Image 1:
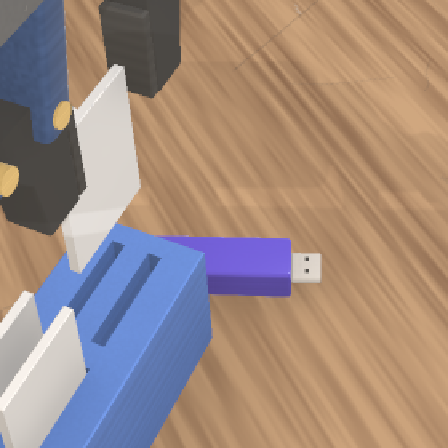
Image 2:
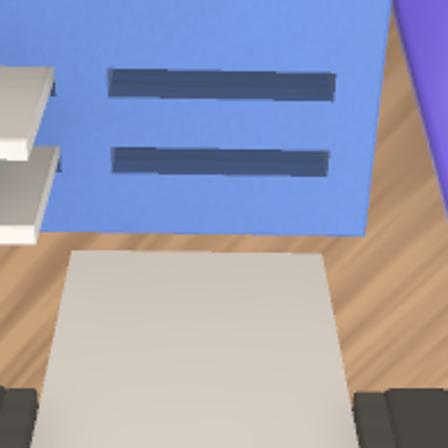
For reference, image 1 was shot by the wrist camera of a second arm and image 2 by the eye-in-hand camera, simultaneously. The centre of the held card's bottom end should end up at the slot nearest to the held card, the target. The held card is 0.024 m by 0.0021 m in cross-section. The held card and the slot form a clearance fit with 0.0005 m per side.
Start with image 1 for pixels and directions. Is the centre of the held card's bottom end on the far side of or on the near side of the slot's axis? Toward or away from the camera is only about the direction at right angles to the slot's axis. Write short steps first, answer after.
Image 1: leading end at [106, 227], slot at [126, 298]
Image 2: leading end at [197, 260], slot at [220, 162]
Let g be the gap along the axis, d the offset away from image 1's camera, and s the offset to the right in image 1
s ≈ -1.6 mm
In image 1 it looks 13.8 mm out along the axis: 0.63 g + 0.78 d = 13.8
In image 2 it looks 9.2 mm out along the axis: 0.39 g - 0.51 d + 0.77 s = 9.2
Solving: g = 24.3 mm, d = -1.9 mm
Final answer: near side

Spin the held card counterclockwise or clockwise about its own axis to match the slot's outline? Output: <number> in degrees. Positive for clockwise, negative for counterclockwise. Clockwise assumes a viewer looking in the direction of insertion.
0
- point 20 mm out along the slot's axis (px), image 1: [116, 233]
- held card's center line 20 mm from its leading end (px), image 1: [94, 154]
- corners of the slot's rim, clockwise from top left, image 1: [148, 253], [161, 257], [104, 346], [90, 341]
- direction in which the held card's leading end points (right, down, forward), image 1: [0.10, 0.77, 0.63]
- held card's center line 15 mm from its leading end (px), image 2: [196, 344]
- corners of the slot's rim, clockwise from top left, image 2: [110, 146], [329, 150], [327, 176], [111, 173]
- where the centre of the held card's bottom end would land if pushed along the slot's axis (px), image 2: [198, 160]
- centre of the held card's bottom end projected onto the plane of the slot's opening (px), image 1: [120, 307]
